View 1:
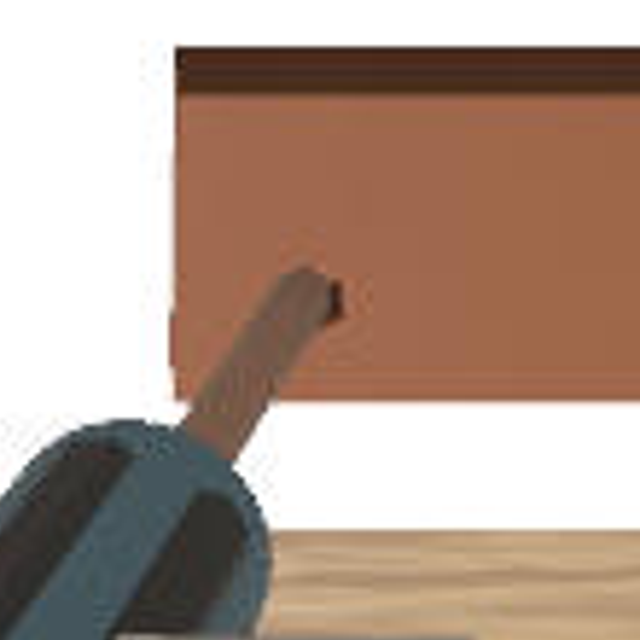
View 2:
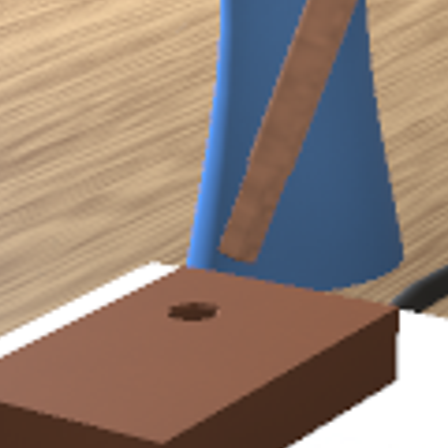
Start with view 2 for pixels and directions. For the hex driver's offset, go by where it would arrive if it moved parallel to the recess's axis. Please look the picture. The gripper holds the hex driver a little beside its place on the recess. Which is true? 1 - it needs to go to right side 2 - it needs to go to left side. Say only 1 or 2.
2
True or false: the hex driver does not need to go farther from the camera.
False
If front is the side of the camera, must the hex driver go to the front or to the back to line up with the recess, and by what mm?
To the back, 1.5 mm.
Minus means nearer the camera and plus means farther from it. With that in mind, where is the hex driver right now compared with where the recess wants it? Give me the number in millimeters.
-1.5 mm
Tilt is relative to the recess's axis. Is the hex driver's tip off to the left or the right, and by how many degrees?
The left, 20°
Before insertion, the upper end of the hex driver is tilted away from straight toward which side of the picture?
Right
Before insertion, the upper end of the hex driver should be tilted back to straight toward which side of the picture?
Left
